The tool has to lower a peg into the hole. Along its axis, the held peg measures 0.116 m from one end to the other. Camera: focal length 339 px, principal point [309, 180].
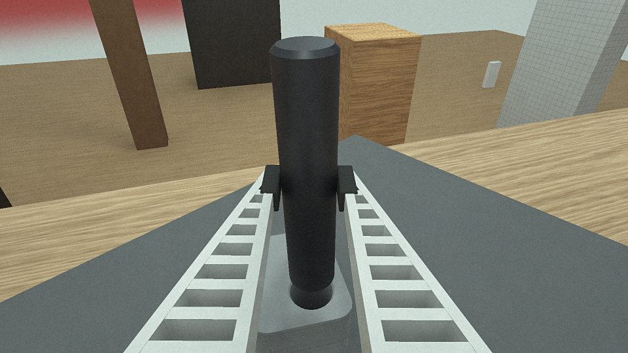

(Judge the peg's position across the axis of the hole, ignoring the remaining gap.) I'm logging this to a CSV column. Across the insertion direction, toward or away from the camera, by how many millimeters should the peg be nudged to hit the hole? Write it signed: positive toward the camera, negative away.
-3.4

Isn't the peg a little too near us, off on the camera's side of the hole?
Yes
